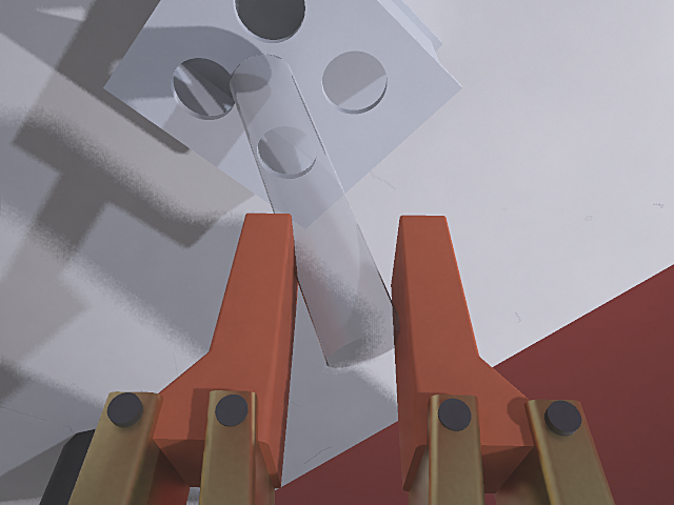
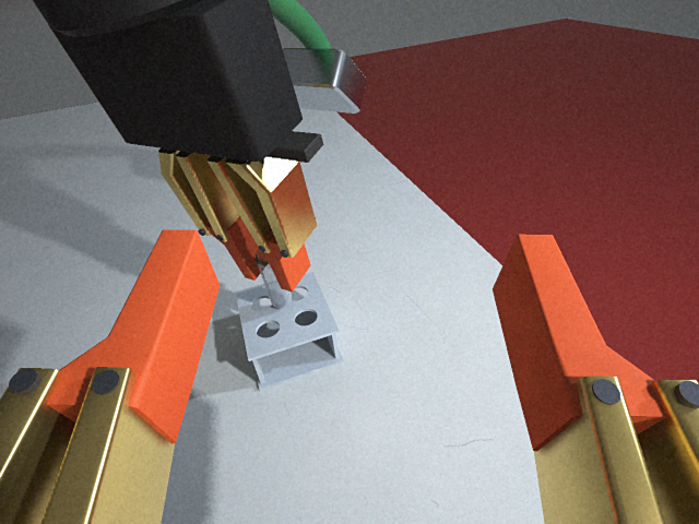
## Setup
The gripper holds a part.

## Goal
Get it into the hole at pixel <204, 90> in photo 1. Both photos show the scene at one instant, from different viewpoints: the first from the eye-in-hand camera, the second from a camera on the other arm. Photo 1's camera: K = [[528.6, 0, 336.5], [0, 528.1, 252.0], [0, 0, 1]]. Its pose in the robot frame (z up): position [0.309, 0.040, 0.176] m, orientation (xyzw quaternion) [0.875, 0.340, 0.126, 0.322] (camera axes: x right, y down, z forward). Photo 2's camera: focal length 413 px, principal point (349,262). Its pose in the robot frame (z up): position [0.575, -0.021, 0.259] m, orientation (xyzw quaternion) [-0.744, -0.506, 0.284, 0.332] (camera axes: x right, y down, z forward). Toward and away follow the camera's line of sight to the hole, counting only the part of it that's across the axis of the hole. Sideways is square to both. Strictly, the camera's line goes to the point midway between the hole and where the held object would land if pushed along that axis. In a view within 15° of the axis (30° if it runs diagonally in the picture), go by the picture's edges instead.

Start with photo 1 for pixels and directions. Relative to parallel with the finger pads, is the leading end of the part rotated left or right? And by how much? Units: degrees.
left, 21 degrees

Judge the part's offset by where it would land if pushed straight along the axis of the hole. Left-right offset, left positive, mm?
-12.3 mm

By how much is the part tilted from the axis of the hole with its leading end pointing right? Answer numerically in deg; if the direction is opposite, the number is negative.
-27

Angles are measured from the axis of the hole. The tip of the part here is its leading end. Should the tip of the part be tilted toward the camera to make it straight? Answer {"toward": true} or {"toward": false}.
{"toward": false}

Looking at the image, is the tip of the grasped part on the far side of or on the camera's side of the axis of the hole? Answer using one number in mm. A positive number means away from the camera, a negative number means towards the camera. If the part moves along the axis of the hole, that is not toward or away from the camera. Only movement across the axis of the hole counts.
-12.6

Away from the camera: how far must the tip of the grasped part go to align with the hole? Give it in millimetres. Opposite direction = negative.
12.6
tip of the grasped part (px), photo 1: (260,78)
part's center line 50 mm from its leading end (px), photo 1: (322,237)
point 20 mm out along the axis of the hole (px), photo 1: (188,124)
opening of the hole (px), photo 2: (261,303)
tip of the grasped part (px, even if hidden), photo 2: (281,298)
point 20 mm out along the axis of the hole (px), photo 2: (255,284)
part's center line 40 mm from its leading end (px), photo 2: (275,279)
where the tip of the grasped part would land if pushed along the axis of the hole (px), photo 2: (282,304)
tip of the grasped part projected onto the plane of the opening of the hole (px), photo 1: (262,68)

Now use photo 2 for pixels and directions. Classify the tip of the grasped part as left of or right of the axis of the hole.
right

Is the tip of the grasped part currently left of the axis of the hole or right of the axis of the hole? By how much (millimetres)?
right, 15.6 mm
